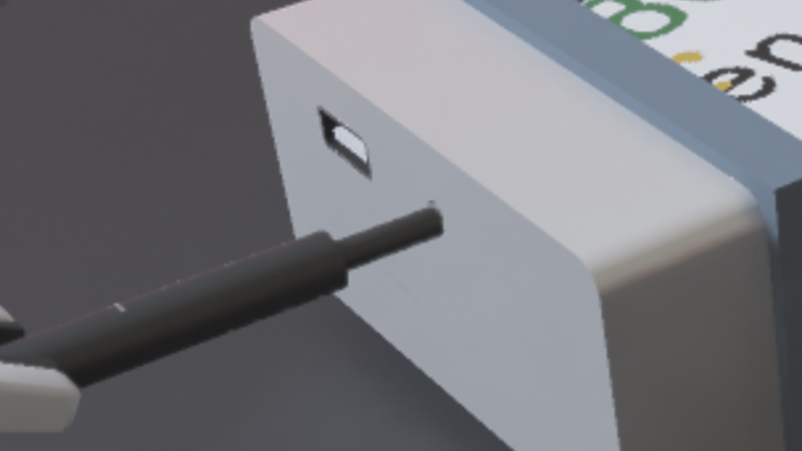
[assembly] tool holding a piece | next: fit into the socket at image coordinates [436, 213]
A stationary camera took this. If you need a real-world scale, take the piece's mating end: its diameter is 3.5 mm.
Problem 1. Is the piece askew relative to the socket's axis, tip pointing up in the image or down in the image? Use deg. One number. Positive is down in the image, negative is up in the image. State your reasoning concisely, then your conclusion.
Tip at [436, 221]
30 mm back along its center line: [171, 319]
If it were straight, that would be at [172, 323]
The difference has a component of 3.9 px up in the image
At about 9.92 px/mm, that's 3.9 / 9.92 = 0.4 mm
Its tail end leans asin(0.4 / 30) = 1° that way, so its tip points down in the image
Answer: +1
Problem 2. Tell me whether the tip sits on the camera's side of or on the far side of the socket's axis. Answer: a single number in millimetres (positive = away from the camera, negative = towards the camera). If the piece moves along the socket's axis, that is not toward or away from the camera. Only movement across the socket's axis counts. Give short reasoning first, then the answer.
Tip at [436, 221], socket at [436, 213]
Gap along the axis ≈ 16.9 mm
Pushed straight in, it lands at [570, 169]
Its miss has a component of 140.2 px towards the camera
Scale that way ≈ 3.21 px/mm
Offset = 140.2 / 3.21 = 43.7 mm
Answer: -43.7
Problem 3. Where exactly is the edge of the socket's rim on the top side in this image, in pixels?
[430, 200]
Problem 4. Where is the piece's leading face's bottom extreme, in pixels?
[442, 236]
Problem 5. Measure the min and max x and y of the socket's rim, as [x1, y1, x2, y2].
[428, 200, 443, 227]
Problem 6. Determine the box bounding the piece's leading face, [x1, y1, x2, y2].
[427, 206, 444, 236]
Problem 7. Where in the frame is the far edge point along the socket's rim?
[431, 215]
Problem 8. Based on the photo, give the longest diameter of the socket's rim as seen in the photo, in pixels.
30 px
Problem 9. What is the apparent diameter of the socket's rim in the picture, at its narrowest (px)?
11 px
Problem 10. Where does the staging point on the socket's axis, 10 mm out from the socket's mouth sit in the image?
[365, 241]
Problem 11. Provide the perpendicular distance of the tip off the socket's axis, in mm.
43.7 mm
